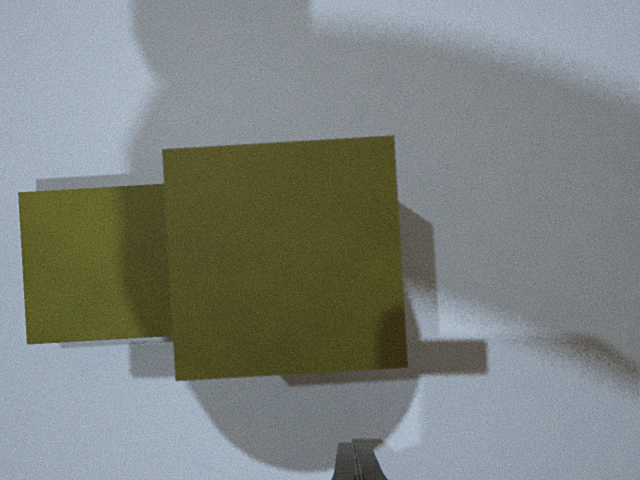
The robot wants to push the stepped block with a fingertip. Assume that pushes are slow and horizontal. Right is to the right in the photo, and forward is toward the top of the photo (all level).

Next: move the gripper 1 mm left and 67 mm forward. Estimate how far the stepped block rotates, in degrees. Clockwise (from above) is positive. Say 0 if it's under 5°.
-23

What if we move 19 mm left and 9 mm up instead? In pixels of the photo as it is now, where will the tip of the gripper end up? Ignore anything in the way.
(294, 479)
